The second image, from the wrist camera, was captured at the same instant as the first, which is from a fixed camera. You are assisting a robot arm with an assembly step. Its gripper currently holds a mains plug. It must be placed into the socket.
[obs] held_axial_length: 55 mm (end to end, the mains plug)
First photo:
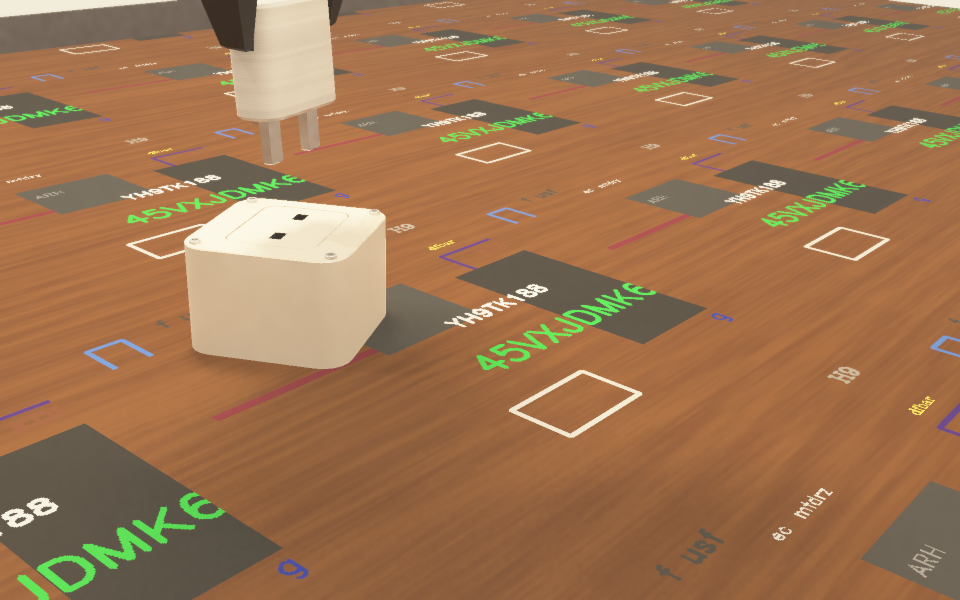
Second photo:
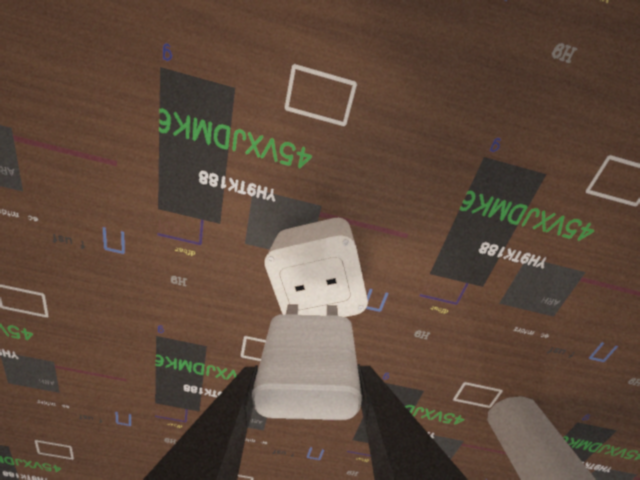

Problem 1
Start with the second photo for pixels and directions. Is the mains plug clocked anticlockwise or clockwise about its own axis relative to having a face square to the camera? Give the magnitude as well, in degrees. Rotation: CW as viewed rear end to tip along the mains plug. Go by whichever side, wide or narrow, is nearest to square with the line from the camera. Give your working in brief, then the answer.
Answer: Across its tip, its midline runs from [287, 305] to [337, 307]
Square to the camera, that would run from [287, 305] to [337, 308]
So it's rolled about 2° anticlockwise
Answer: 2° anticlockwise
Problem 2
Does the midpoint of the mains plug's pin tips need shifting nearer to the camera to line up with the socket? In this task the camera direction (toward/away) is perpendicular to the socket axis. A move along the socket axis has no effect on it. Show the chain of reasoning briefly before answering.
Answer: The second photo: tip at [312, 306], socket at [315, 284]
The first photo: tip at [292, 155], socket at [289, 226]
Let g be the gap along the axis, d the offset away from the second photo's camera, and s the offset to the right in the second photo
s ≈ -0.8 mm
In the second photo it looks 12.3 mm out along the axis: 0.52 g + 0.85 d = 12.3
In the first photo it looks 25.3 mm out along the axis: 0.94 g + 0.21 d - 0.25 s = 25.3
Solving: g = 27.2 mm, d = -2.2 mm
Answer: no
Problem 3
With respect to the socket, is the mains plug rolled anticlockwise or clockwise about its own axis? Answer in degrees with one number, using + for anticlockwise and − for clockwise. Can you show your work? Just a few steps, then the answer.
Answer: Across its tip, its midline runs from [287, 305] to [337, 307]
Matched to the socket, that would run from [288, 311] to [336, 301]
So it's rolled about 15° clockwise
Answer: -15
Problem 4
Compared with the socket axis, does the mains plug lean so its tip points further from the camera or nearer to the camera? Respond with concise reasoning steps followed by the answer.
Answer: If it were straight, the mains plug would be seen about 36° from end-on
It's seen about 40° from end-on
Its rear end leans 40 - 36 = 4° further from the camera, so its tip points nearer to the camera
Answer: nearer
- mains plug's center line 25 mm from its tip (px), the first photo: [285, 86]
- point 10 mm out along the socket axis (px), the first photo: [288, 200]
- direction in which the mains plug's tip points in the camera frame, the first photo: [0.03, 0.93, 0.36]
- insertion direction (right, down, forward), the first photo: [-0.03, 0.92, 0.39]
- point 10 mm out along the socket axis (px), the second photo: [314, 293]
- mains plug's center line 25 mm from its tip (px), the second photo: [310, 341]
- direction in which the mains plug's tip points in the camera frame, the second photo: [0.01, -0.42, 0.91]
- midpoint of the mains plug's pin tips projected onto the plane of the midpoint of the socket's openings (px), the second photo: [314, 282]
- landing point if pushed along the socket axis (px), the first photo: [295, 226]
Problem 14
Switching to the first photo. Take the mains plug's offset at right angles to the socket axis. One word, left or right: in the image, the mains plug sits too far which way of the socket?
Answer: right
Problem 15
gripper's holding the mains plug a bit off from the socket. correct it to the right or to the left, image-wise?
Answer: to the left
